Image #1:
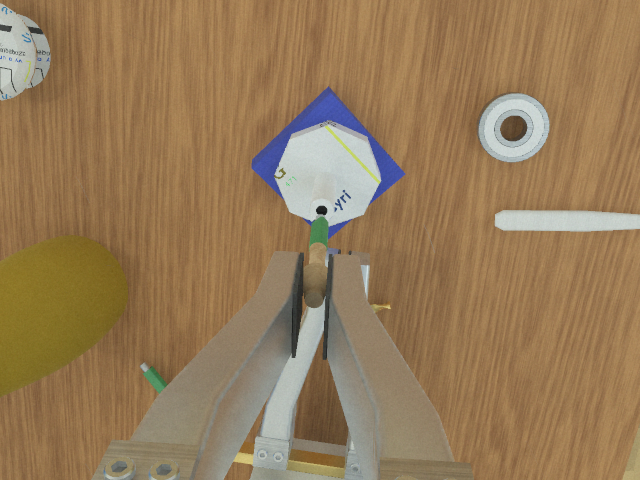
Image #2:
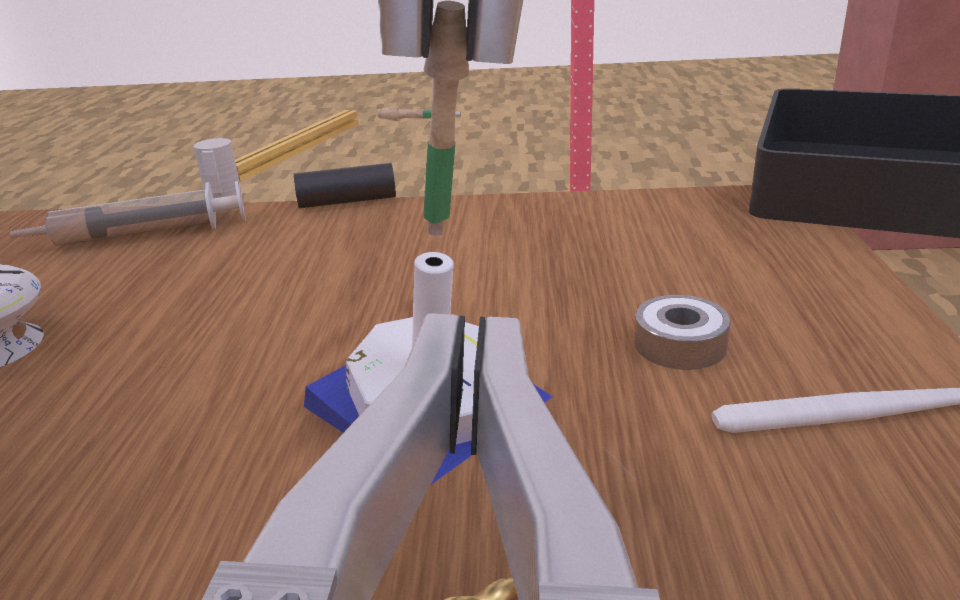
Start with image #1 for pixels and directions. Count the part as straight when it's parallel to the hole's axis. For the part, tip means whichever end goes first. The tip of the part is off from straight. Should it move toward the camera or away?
away
